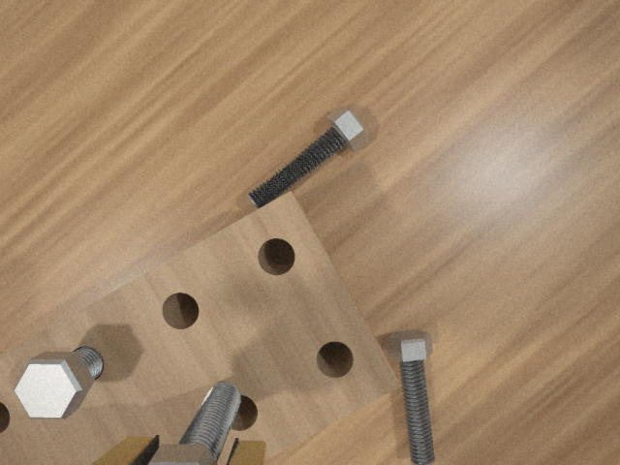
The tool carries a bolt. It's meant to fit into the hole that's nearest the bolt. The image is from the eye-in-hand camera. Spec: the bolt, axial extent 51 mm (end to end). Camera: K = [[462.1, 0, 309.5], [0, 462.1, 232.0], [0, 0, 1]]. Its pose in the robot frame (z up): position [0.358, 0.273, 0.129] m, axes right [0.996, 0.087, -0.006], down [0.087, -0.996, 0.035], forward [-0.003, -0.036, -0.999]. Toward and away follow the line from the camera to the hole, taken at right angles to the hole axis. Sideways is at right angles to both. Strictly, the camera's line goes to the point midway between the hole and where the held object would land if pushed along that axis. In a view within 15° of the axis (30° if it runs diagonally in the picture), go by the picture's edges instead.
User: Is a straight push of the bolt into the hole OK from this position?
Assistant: Not yet. Shift the bolt 5.8 mm right and 3.2 mm away from the camera. Then slide it straight in.
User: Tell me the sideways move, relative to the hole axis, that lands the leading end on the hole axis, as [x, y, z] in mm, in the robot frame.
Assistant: [4.5, -4.8, 0.0]
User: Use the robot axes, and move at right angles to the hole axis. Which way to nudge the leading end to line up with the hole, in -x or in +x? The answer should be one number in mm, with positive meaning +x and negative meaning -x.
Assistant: +4.5
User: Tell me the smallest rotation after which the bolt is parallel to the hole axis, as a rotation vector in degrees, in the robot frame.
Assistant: [0, 0, 0]
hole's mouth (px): [239, 412]
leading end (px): [224, 397]
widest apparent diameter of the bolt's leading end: 32 px
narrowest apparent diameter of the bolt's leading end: 32 px
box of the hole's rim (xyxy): [221, 394, 257, 430]
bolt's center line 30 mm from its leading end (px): [199, 448]
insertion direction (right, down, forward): [0.01, -0.04, 1.00]
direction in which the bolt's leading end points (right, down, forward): [0.01, -0.04, 1.00]
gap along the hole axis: 1.6 mm
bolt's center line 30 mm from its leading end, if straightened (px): [199, 448]
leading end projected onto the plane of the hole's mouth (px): [225, 395]
